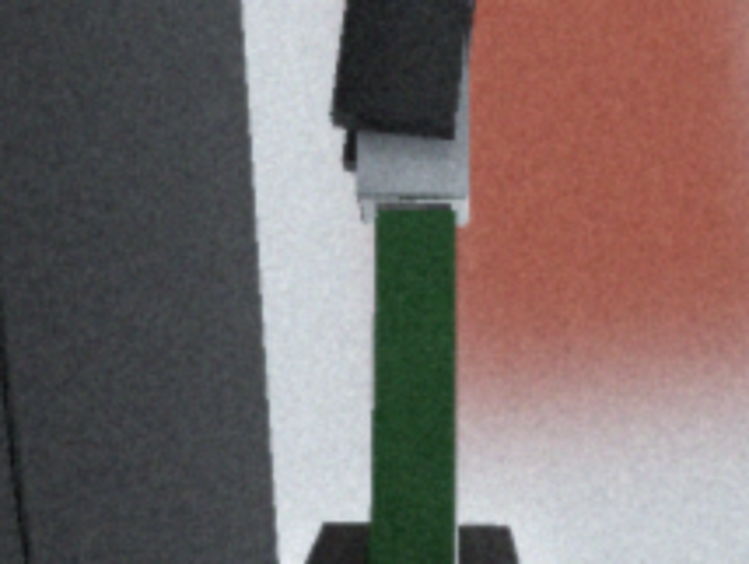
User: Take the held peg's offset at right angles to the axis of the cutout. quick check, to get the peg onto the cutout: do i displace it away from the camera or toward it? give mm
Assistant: away from the camera, 9 mm

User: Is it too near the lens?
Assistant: Yes
